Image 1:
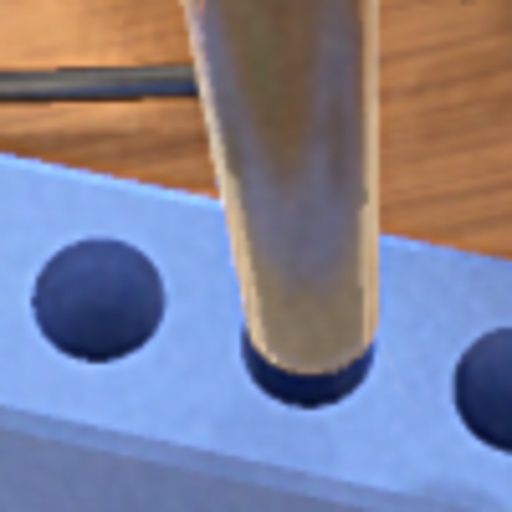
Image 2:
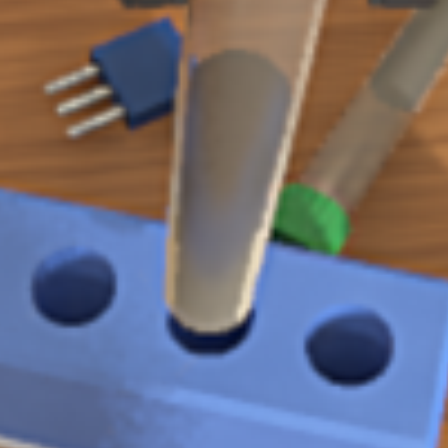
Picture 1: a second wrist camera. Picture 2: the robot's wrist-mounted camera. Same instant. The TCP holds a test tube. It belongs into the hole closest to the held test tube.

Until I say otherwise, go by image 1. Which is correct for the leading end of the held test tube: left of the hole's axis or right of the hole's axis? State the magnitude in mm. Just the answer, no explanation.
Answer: 0 mm
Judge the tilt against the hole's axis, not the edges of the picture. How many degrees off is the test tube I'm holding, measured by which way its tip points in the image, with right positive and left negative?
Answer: 5.5°
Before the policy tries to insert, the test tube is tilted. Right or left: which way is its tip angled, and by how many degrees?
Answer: Right, 5.5 degrees
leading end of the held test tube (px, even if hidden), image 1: [312, 314]
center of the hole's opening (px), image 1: [307, 344]
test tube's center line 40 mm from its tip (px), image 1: [288, 87]
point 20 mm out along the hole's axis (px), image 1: [321, 259]
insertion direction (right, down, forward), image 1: [0.00, 0.33, 0.94]
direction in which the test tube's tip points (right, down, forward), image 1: [0.09, 0.35, 0.93]
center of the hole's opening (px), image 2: [209, 315]
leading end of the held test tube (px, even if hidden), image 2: [207, 292]
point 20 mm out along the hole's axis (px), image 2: [204, 250]
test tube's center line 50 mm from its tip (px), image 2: [240, 86]
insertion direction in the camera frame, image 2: [0.00, 0.38, 0.92]
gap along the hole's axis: 8 mm
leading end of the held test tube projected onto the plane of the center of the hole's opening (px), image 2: [209, 315]
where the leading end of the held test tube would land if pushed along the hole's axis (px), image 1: [307, 344]
